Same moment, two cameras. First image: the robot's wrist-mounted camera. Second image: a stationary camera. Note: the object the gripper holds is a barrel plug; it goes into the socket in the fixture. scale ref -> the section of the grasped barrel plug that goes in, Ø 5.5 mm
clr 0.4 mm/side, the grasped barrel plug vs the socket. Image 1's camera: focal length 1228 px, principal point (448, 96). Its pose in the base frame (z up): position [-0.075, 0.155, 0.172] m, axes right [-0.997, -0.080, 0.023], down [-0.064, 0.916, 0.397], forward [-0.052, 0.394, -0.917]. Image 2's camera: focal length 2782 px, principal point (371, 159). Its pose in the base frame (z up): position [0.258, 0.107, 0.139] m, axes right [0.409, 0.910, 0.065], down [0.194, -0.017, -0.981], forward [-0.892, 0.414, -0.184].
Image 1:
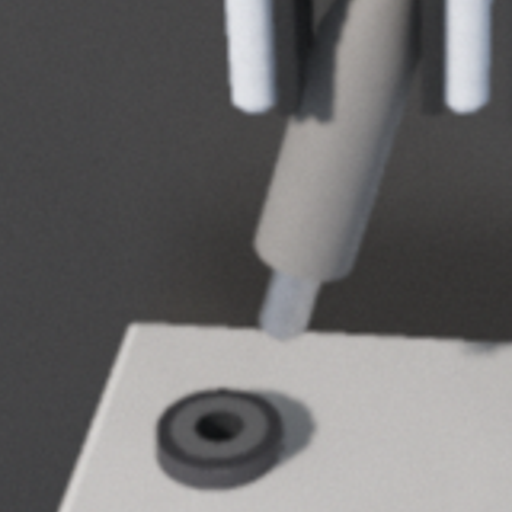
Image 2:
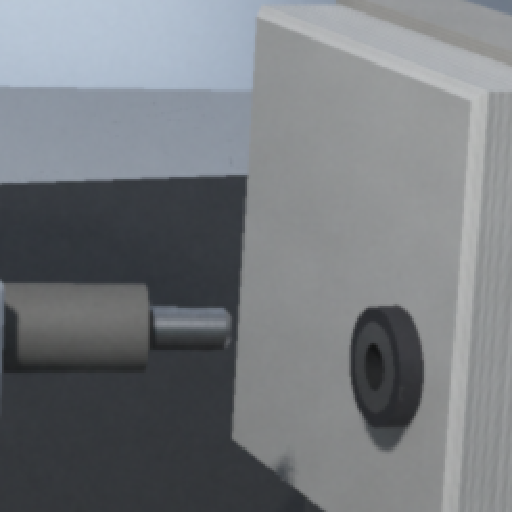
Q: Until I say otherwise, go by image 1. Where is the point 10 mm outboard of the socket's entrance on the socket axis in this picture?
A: (220, 360)
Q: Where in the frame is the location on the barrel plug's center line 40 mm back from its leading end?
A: (375, 22)
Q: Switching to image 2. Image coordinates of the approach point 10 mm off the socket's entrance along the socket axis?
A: (303, 370)
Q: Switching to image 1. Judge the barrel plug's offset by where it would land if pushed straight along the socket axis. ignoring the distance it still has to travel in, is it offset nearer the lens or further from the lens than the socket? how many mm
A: nearer the lens, 5 mm
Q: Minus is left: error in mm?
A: 7 mm
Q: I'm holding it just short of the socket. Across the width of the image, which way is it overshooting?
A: To the right.
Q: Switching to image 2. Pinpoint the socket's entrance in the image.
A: (374, 367)
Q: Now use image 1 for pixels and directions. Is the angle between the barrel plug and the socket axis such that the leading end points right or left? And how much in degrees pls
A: Left, 13°
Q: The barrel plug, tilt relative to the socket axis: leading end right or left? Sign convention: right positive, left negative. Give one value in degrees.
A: -13
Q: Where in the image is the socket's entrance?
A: (219, 426)
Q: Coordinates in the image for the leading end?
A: (279, 330)
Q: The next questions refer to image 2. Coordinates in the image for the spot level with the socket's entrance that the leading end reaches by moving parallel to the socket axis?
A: (352, 323)
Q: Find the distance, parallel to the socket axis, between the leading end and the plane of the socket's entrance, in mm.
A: 17 mm
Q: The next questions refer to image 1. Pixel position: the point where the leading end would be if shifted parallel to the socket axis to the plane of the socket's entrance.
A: (276, 450)
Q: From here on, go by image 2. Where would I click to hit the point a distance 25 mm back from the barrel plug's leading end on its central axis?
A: (34, 327)
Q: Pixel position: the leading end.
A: (229, 329)
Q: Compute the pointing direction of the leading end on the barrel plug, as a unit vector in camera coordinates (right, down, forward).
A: [0.98, 0.02, 0.20]
